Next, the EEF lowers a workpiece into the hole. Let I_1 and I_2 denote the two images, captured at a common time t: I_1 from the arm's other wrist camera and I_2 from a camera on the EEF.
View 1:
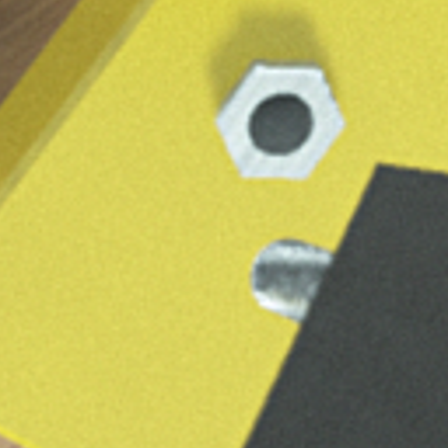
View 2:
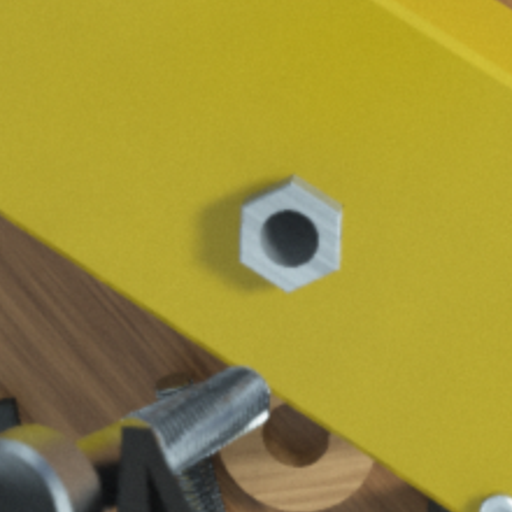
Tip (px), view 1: [283, 273]
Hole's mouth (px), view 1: [281, 124]
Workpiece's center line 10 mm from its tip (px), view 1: [309, 284]
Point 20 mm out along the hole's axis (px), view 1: [290, 177]
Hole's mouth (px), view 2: [289, 238]
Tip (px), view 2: [243, 396]
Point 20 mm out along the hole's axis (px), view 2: [273, 287]
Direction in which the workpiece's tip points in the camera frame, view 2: [0.41, 0.11, 0.91]
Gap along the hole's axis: 49 mm
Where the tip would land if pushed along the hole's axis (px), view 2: [287, 255]
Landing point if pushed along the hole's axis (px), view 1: [261, 123]

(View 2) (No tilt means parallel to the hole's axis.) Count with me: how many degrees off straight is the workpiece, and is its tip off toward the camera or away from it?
7 degrees, away from the camera.

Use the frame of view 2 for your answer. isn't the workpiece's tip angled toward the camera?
no

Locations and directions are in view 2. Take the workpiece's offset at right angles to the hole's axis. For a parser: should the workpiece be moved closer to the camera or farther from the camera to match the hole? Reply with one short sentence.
It should be moved closer to the camera.

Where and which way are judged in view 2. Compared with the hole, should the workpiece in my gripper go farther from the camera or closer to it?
It should go closer to the camera.

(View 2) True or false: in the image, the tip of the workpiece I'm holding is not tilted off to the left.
True
